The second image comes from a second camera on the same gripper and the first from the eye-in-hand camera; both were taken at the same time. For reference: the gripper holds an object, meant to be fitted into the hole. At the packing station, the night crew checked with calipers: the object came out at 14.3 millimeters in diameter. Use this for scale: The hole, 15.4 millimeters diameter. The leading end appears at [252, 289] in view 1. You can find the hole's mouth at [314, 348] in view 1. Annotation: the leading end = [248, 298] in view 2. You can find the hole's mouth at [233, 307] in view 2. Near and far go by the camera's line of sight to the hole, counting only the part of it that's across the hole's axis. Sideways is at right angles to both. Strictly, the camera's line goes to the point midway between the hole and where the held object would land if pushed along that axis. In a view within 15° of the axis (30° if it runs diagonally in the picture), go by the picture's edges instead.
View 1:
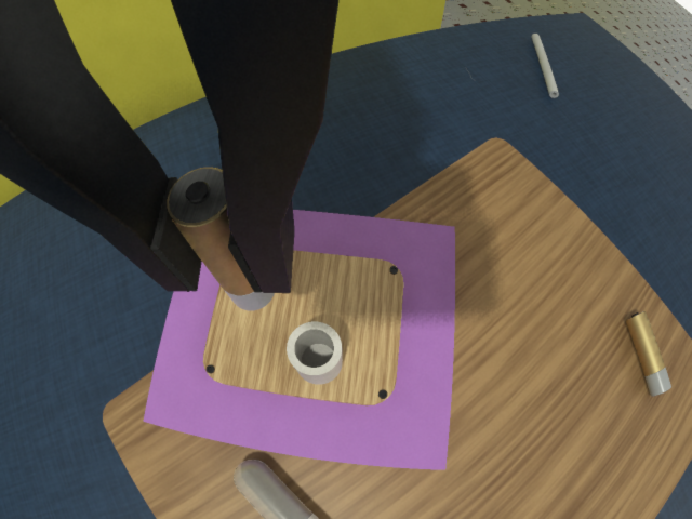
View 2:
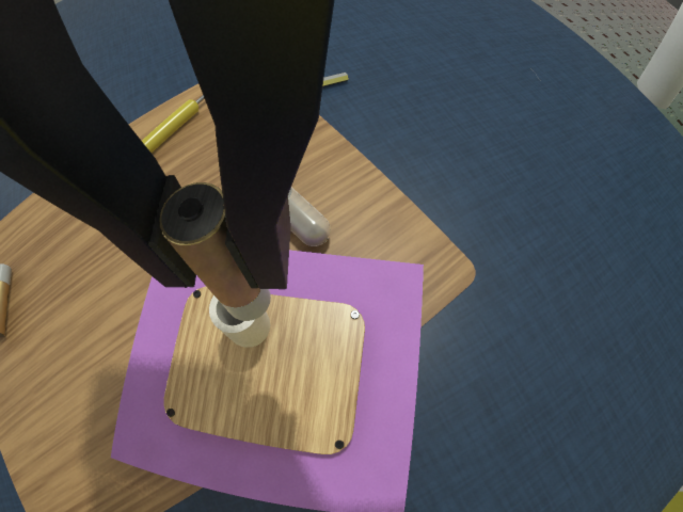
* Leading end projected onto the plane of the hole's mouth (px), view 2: [270, 330]
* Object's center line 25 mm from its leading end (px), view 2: [225, 265]
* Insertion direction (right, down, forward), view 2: [0.00, 0.43, 0.90]
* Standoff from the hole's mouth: 39 mm
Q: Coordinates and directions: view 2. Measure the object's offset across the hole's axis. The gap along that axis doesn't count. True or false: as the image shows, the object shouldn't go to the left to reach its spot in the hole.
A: False
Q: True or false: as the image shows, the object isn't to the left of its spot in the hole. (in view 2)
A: True
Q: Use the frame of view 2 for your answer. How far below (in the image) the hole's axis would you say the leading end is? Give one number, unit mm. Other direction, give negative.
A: +9
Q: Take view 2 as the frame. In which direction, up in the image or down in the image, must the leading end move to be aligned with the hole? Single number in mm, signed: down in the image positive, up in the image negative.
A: -9
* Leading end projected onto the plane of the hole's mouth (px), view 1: [274, 324]
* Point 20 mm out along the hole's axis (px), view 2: [219, 290]
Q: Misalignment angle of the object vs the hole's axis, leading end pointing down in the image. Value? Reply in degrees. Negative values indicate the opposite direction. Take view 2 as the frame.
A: 0
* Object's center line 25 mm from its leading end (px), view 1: [231, 252]
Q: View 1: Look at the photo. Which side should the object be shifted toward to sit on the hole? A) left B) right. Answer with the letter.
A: B
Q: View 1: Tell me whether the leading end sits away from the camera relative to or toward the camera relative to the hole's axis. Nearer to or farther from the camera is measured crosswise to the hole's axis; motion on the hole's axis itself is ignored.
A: Away
